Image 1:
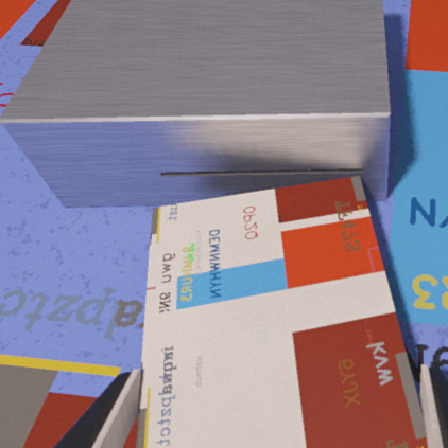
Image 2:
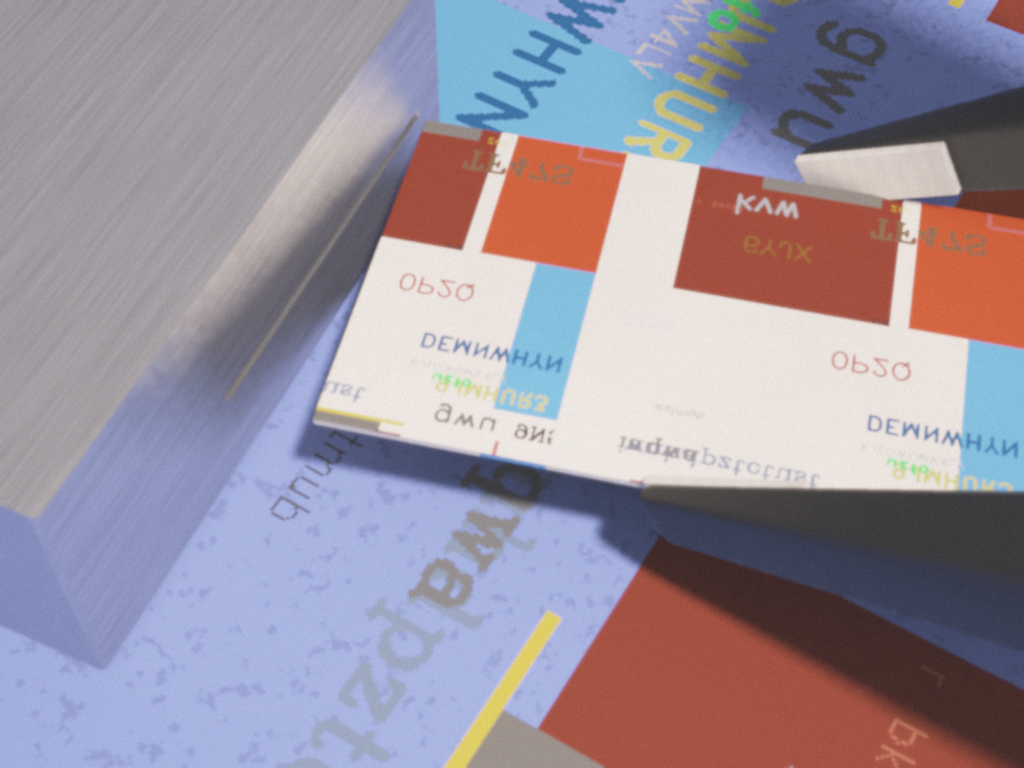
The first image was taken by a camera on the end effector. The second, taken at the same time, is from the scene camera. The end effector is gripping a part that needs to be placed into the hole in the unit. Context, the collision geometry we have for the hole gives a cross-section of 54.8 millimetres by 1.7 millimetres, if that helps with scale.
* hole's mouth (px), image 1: [262, 172]
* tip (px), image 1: [259, 191]
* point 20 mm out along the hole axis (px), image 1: [253, 236]
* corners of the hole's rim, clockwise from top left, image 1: [162, 172], [360, 168], [360, 172], [164, 176]
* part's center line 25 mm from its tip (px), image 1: [267, 276]
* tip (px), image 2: [373, 260]
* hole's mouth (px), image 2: [329, 245]
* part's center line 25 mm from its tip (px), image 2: [556, 293]
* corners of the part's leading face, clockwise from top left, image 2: [422, 126], [423, 131], [315, 414], [315, 410]
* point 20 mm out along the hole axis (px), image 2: [464, 294]
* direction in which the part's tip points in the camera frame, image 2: [-0.97, -0.18, 0.13]
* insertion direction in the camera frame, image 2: [-0.91, -0.34, 0.23]
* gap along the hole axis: 7 mm
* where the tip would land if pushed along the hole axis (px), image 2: [329, 244]
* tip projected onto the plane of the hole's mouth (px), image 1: [262, 172]
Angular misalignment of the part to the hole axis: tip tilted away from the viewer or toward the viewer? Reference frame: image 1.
away
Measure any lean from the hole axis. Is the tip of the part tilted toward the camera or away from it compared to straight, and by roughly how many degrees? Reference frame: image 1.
Away from the camera, 3°
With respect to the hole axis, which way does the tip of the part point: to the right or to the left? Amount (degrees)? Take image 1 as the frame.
11° left
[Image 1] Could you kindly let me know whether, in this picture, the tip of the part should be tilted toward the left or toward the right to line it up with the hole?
The tip should be tilted toward the right.
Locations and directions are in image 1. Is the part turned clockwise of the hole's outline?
Yes.
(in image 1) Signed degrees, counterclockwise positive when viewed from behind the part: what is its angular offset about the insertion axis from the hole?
-2
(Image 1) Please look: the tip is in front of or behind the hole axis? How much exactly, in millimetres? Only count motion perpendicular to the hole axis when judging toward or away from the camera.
0 mm
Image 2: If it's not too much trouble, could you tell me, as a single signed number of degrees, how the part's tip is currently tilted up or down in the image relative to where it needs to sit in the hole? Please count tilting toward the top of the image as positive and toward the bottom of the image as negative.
-9°
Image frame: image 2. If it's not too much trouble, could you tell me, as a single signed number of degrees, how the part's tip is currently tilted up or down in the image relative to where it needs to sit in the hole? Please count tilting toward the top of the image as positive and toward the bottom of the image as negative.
-9°
